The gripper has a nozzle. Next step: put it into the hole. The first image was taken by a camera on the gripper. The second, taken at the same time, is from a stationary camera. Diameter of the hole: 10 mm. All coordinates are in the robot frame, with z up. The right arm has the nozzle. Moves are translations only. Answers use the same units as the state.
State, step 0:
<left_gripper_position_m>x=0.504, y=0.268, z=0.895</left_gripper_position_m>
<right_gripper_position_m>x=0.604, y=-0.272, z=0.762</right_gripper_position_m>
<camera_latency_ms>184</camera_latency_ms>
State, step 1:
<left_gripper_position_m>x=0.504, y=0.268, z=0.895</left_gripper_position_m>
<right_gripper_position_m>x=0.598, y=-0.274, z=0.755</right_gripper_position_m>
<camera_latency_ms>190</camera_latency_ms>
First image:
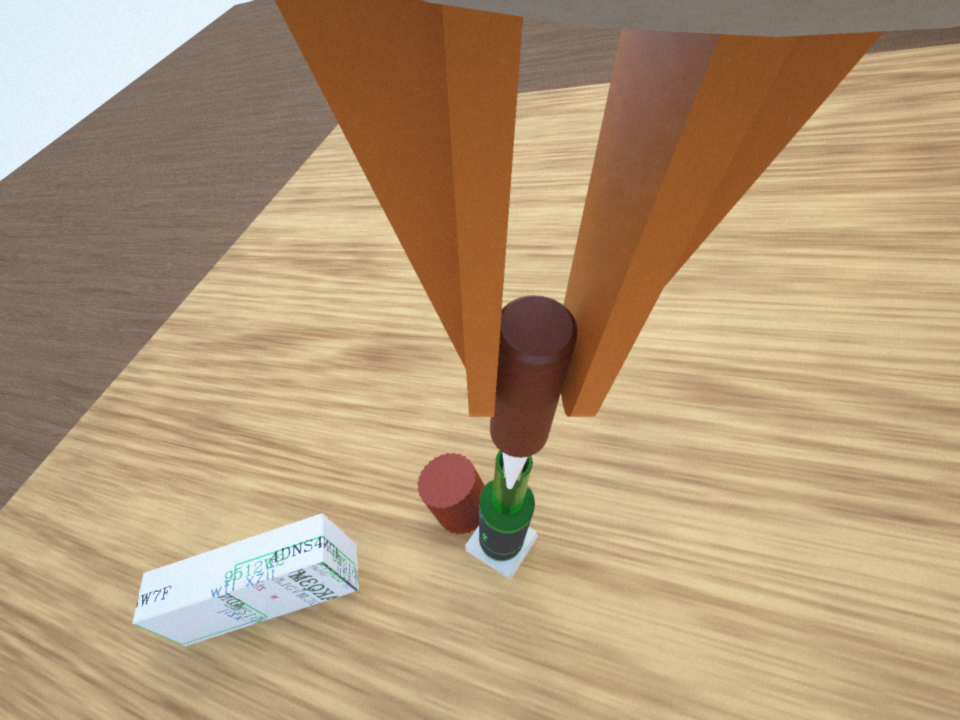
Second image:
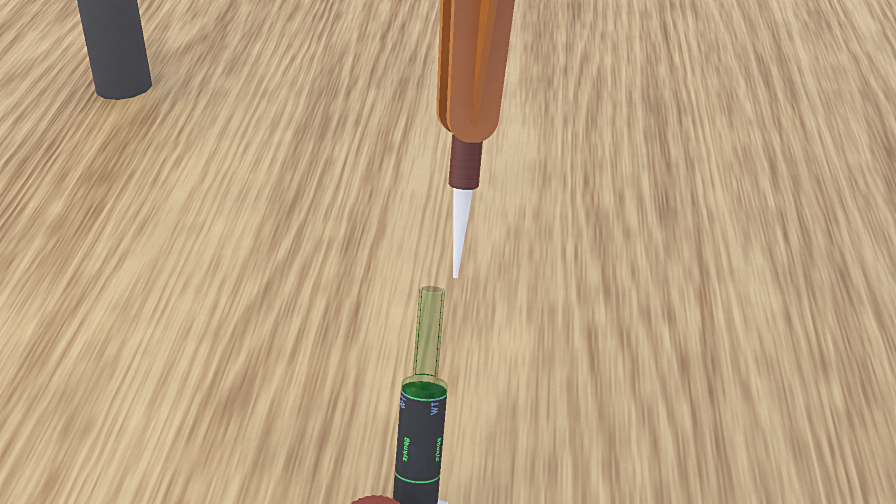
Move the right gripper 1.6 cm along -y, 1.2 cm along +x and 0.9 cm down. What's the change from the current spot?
x=0.012, y=-0.016, z=-0.009
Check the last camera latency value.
190 ms
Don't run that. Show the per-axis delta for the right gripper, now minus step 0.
x=-0.006, y=-0.002, z=-0.007
